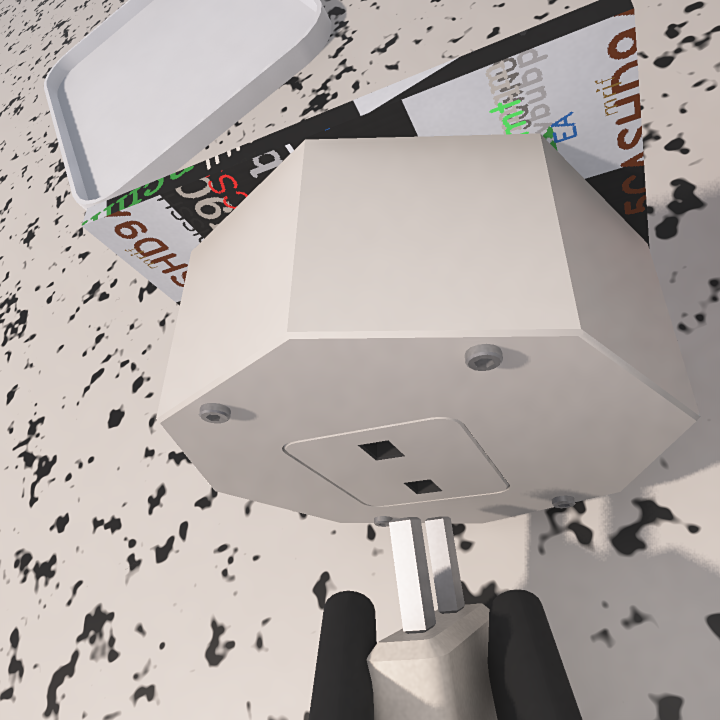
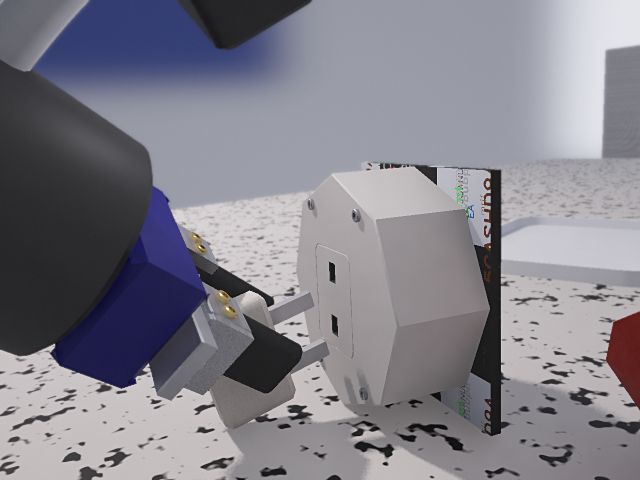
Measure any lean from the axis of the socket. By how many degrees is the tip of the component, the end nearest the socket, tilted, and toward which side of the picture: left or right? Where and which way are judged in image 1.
7° to the left

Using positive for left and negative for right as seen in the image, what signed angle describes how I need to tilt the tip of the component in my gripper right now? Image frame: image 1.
-7°

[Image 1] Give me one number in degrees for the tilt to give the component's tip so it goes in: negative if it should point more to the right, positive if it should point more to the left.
-7°

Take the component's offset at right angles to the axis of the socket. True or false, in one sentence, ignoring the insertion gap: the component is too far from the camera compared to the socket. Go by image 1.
True, it is too far from the camera.

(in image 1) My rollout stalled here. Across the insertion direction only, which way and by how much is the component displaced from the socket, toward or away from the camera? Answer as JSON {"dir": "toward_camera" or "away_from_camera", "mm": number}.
{"dir": "away_from_camera", "mm": 7.6}

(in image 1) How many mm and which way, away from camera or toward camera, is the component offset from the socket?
7.6 mm away from the camera.

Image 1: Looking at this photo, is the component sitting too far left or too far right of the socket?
It's sitting too far right.

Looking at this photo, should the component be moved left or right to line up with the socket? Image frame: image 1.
It should be moved left.

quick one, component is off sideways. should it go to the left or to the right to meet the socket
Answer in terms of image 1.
to the left

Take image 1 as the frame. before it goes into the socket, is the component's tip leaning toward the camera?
yes

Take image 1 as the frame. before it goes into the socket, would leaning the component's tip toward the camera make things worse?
yes

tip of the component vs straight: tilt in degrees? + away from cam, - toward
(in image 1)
-14°
